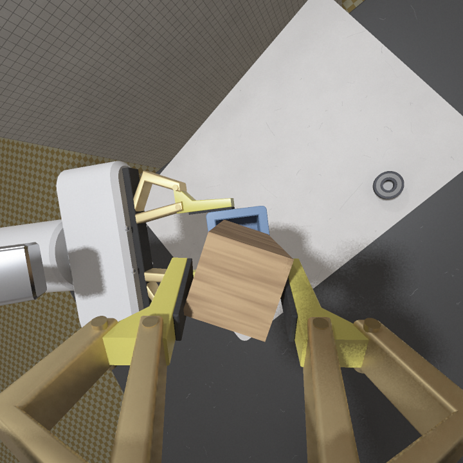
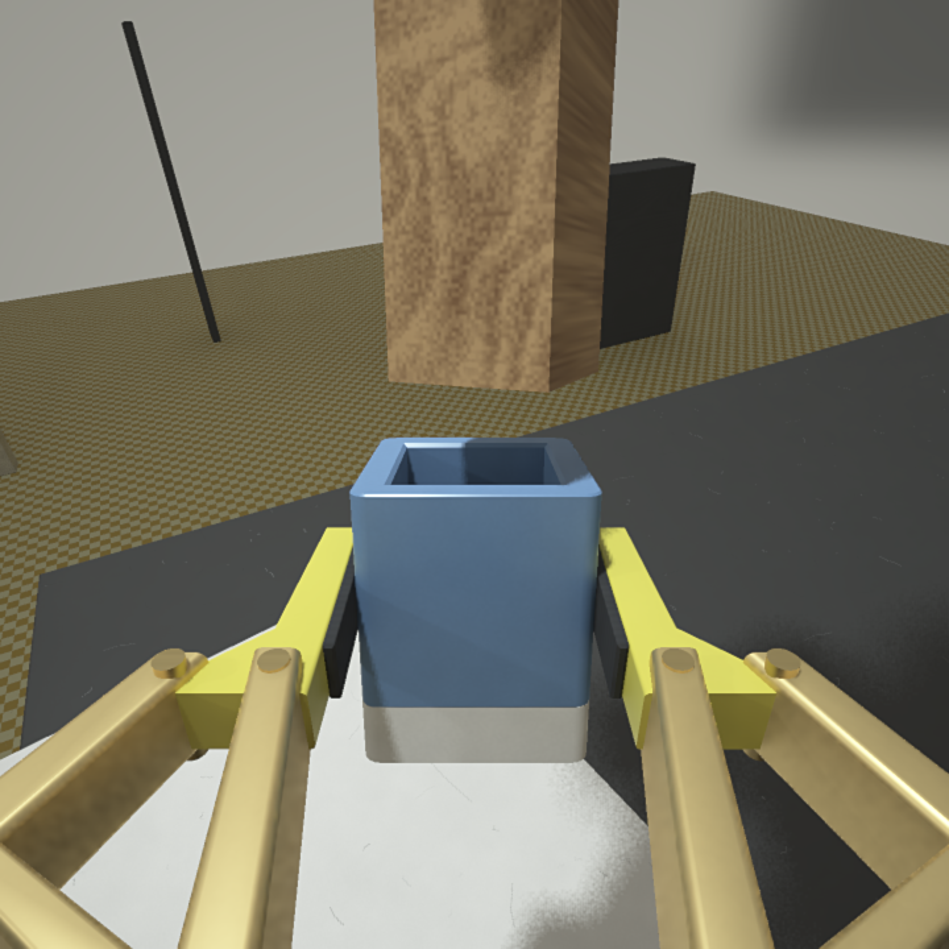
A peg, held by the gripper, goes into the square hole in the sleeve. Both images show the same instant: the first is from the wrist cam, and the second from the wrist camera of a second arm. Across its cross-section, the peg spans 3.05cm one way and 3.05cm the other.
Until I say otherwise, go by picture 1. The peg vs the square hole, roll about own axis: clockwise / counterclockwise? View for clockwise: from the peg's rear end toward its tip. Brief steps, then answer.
Across its tip, its midline runs from x=217, y=241 to x=260, y=255
Matched to the square hole, that would run from x=216, y=251 to x=261, y=245
So it's rolled about 25° clockwise
Answer: clockwise
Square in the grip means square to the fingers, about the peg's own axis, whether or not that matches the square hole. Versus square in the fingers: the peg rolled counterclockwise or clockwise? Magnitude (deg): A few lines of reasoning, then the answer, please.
Across its tip, its midline runs from x=217, y=241 to x=260, y=255
Square in the fingers, that would run from x=216, y=248 to x=261, y=248
So it's rolled about 18° clockwise
Answer: clockwise, 18°
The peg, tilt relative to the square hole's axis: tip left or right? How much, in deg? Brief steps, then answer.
Tip at x=238, y=248
50 mm back along its center line: x=238, y=261
If it were straight, that would be at x=238, y=261
The difference has a component of 0.0 px left
At about 1.98 px/mm, that's 0.0 / 1.98 = 0.0 mm
Its rear end leans asin(0.0 / 50) = 0° that way
Answer: 0°
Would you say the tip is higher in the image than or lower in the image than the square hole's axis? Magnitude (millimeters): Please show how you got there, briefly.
Tip at x=238, y=248, square hole at x=239, y=239
Gap along the axis ≈ 17.2 mm
Pushed straight in, it lands at x=239, y=245
Its miss has a component of 6.4 px down in the image
Scale that way ≈ 1.38 px/mm
Offset = 6.4 / 1.38 = 4.6 mm
Answer: lower, 4.6 mm
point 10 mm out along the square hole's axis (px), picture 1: x=239, y=240
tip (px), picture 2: x=499, y=376
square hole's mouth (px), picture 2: x=475, y=461
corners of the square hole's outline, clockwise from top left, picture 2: x=406, y=443, x=544, y=443, x=562, y=483, x=389, y=483
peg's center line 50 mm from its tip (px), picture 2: x=502, y=78
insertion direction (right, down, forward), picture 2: [0.00, 0.96, 0.29]
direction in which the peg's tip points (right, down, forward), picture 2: [0.00, 0.96, 0.29]
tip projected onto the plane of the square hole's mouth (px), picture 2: x=498, y=462
